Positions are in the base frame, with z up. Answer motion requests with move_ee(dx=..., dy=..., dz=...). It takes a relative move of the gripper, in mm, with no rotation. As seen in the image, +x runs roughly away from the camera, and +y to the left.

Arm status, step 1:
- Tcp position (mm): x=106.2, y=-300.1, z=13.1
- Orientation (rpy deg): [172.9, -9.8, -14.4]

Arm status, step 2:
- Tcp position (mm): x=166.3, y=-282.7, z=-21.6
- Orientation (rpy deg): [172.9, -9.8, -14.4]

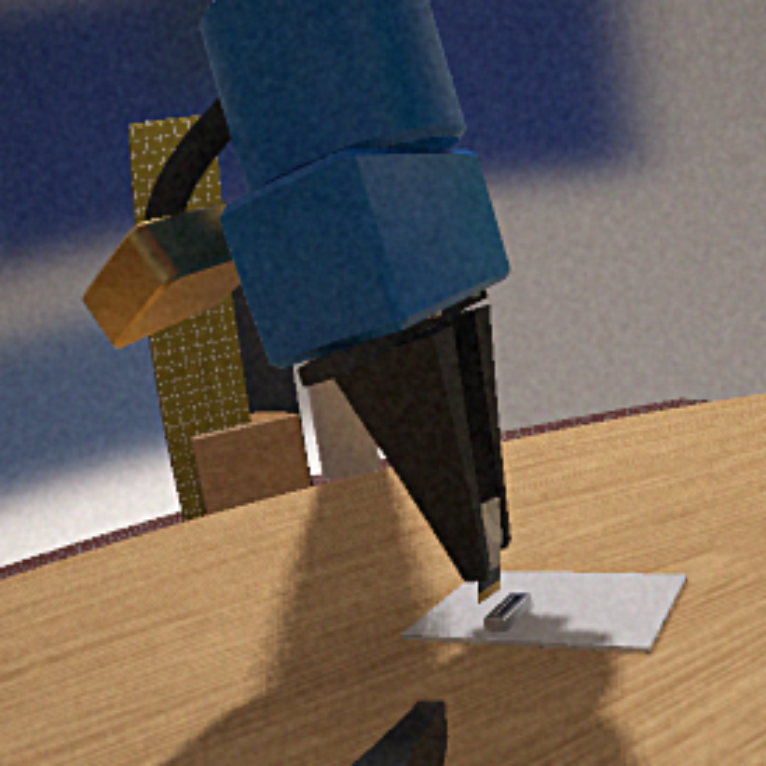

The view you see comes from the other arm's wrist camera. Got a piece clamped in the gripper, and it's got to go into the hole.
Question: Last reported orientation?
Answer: [172.9, -9.8, -14.4]
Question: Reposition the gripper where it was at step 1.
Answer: move_ee(dx=-60.1, dy=-17.4, dz=34.7)
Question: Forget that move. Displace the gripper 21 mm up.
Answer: move_ee(dx=0.0, dy=0.0, dz=21.0)
